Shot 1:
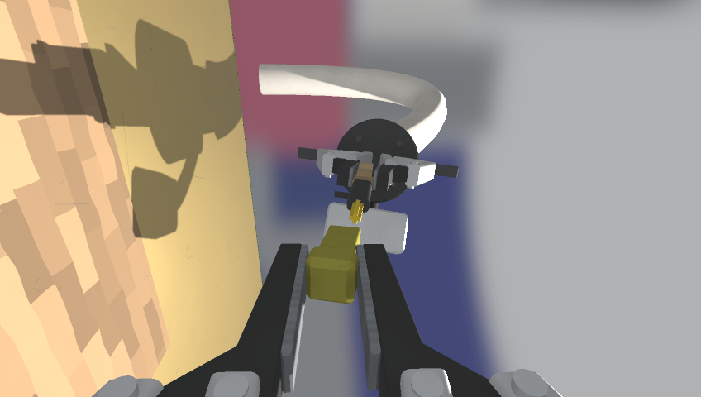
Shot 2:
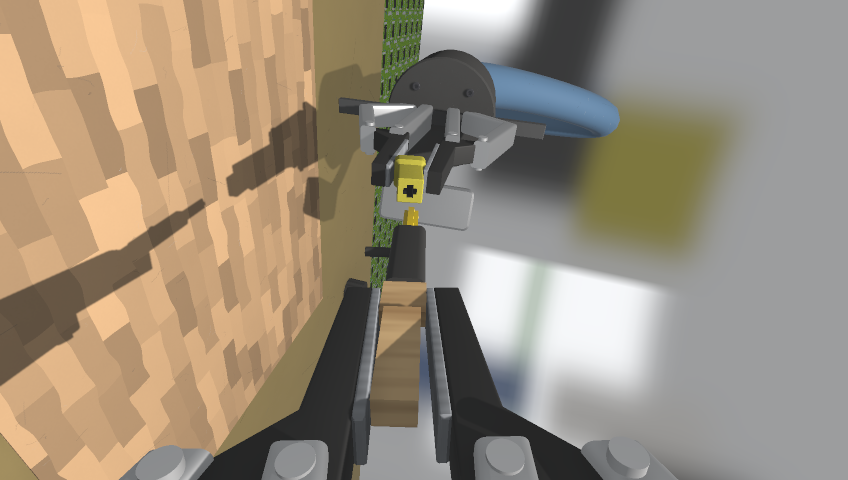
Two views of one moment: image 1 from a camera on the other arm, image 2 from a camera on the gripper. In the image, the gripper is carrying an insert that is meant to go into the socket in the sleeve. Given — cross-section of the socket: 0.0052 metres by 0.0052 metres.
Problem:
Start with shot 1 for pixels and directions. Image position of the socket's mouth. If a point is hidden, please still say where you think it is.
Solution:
(344, 239)
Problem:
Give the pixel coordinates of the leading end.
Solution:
(355, 218)
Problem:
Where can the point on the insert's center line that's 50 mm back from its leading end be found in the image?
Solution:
(363, 179)
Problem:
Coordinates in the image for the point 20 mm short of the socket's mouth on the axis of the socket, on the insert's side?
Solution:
(354, 215)
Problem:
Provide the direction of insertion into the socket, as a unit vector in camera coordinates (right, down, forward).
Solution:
[-0.16, 0.35, -0.93]
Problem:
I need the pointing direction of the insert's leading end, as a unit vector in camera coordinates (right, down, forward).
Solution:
[-0.10, 0.35, -0.93]
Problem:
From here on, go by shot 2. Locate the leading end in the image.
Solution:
(411, 212)
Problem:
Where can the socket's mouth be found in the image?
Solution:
(410, 191)
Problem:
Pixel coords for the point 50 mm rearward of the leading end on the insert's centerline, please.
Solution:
(402, 318)
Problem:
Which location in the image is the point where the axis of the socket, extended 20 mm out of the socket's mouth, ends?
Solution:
(410, 215)
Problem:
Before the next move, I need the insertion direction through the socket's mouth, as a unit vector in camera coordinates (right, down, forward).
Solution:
[-0.04, -0.52, 0.85]
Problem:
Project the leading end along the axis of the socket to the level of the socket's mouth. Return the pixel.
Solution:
(410, 185)
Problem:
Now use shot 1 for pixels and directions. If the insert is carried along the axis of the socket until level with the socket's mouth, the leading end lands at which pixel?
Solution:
(344, 247)
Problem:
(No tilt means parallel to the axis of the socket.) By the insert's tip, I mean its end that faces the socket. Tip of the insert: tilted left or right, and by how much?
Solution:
Right by 3°
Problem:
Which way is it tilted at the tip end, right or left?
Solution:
right
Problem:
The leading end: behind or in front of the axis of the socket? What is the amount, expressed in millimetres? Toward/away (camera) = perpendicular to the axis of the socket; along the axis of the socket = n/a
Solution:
behind, 2.4 mm
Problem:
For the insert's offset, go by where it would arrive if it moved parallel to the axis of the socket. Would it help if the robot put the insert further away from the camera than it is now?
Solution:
No
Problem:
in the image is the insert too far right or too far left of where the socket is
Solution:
too far right
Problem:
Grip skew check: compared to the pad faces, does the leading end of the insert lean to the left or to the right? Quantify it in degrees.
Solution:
right, 3°
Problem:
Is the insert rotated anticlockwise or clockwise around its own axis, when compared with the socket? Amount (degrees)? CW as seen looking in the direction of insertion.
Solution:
anticlockwise, 3°
